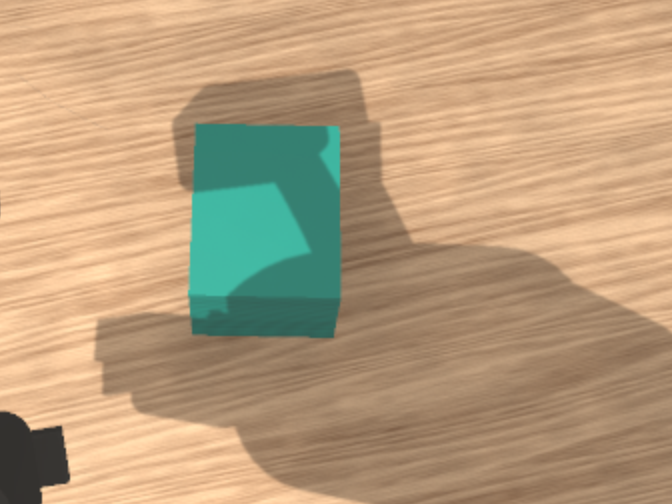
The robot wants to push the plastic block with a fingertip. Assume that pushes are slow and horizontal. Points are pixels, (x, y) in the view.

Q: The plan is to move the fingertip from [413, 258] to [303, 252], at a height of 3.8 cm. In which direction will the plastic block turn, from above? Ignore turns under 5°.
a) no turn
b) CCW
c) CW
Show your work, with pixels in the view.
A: In the view, it goes mostly left.
The center of mass is at [265, 231]. Projected to the push's height, it's at [265, 215].
The push's line passes below the center of mass.
Pushing left, below the center of mass, turns it clockwise.
Answer: c
